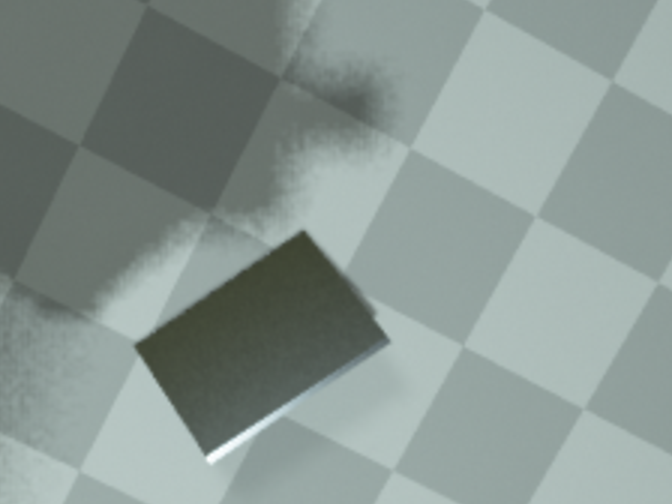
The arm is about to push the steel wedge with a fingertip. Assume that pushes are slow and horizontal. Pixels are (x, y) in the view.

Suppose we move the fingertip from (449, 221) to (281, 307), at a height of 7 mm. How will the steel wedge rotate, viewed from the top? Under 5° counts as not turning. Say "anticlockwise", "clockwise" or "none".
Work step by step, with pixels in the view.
In the view, it goes mostly left.
The center of mass is at (264, 355).
The push's line passes above the center of mass.
Pushing left, above the center of mass, turns it counterclockwise.
Answer: anticlockwise
